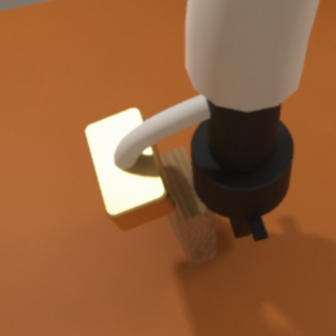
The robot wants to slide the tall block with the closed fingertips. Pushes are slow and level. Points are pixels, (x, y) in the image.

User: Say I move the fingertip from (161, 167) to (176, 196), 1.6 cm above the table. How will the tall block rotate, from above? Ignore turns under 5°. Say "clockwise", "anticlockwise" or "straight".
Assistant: straight
